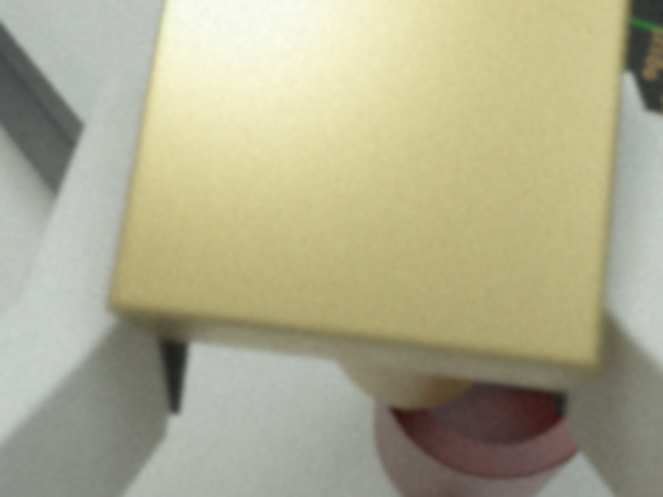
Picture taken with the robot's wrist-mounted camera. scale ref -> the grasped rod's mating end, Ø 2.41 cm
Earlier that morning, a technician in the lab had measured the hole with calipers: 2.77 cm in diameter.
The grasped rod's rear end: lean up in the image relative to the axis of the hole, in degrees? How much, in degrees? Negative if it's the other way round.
-7

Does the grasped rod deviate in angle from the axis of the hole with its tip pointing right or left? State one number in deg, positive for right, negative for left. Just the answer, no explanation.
+3

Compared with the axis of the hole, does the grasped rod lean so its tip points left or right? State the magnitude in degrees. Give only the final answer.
3° right

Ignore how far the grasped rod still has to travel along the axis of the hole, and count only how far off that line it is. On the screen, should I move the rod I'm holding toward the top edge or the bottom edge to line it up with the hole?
bottom

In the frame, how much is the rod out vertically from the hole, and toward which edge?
1 mm, toward the top edge
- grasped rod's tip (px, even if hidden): (412, 323)
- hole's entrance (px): (496, 354)
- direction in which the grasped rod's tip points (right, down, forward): [0.06, 0.28, 0.96]
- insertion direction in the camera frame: [0.00, 0.39, 0.92]

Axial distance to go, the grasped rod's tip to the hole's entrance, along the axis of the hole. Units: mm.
Hard to tell from nearly end-on: roughly 2 to 22 mm. A side view would settle it.
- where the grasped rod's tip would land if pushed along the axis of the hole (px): (409, 348)
